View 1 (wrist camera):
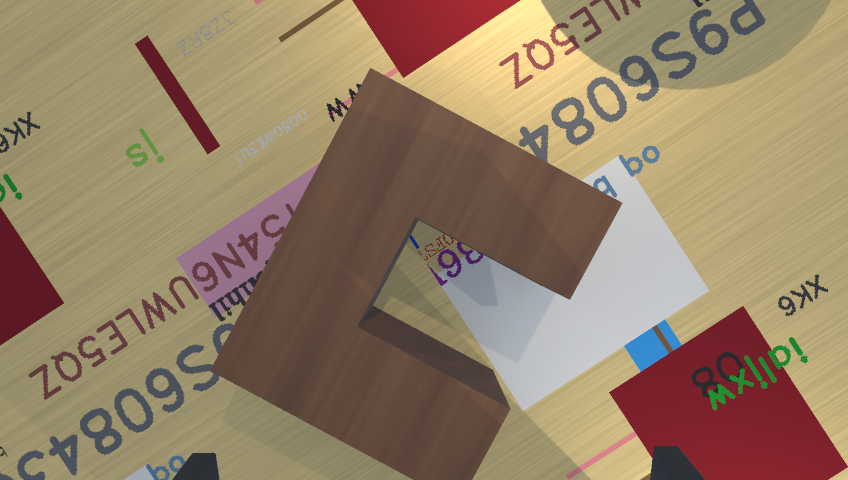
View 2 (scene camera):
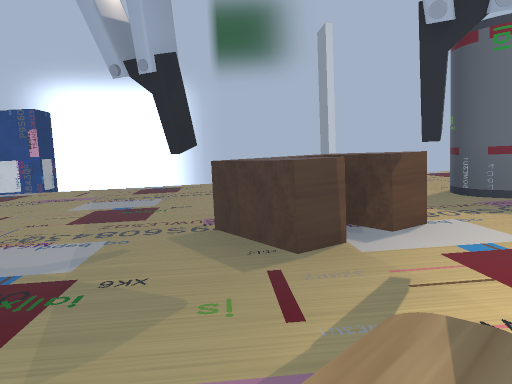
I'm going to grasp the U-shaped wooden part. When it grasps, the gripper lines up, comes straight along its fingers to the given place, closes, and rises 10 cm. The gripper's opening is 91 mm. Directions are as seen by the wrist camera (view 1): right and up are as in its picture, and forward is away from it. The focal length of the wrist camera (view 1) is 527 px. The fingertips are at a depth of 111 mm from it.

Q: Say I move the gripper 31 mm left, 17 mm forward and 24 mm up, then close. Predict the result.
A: It's held firmly, and lifts cleanly.

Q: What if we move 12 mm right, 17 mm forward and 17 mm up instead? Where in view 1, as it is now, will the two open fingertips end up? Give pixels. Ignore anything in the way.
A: (296, 377) and (670, 371)

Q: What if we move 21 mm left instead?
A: (122, 478) and (552, 472)
